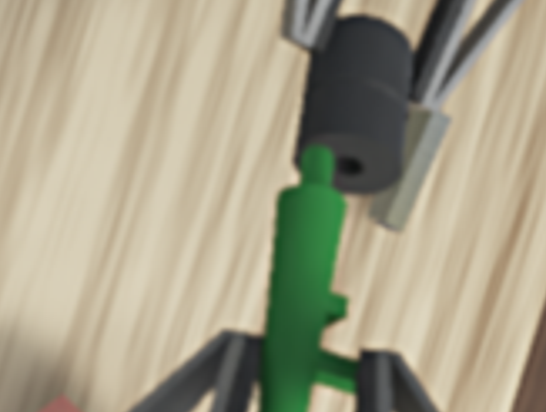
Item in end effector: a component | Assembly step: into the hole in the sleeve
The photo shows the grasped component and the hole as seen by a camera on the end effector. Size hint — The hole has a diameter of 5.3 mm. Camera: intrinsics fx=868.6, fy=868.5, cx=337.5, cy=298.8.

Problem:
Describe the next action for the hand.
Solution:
Shift the component 0.004 m to the right and 0.007 m away from the viewer. Then push it straight in.
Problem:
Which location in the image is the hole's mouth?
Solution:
(346, 166)
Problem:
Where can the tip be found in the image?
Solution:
(318, 152)
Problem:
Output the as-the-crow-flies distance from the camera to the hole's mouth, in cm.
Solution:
13.6 cm
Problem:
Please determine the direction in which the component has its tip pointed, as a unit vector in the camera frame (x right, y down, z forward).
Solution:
[0.11, -0.91, 0.39]
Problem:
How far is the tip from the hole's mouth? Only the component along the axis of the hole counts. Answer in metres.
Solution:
0.003 m
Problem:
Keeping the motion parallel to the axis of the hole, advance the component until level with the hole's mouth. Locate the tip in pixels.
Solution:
(321, 135)
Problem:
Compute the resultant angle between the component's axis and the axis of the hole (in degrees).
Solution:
1
